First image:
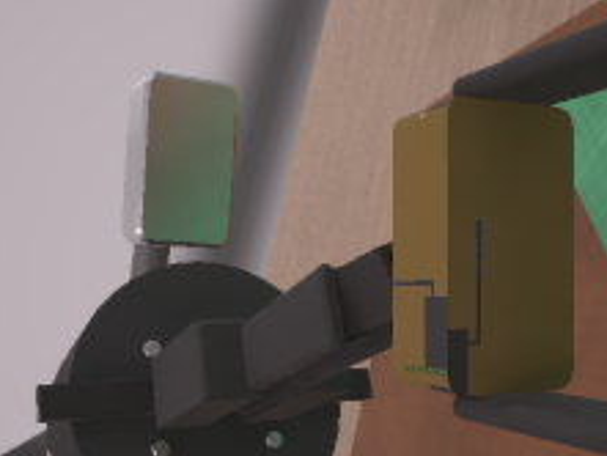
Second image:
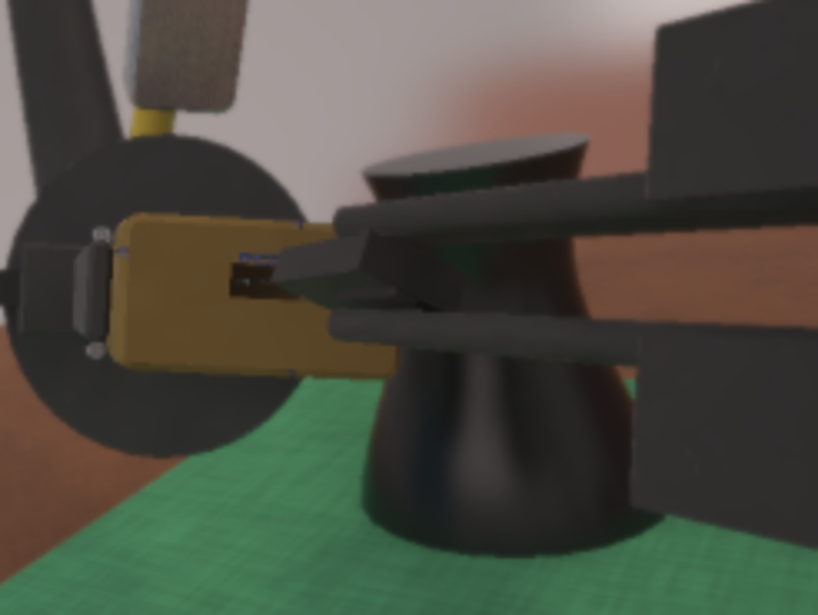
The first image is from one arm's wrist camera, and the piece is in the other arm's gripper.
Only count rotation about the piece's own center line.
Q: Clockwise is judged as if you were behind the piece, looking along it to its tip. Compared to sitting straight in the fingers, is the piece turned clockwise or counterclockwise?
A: clockwise
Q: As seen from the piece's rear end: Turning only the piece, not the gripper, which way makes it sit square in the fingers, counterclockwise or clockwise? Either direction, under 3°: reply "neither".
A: counterclockwise
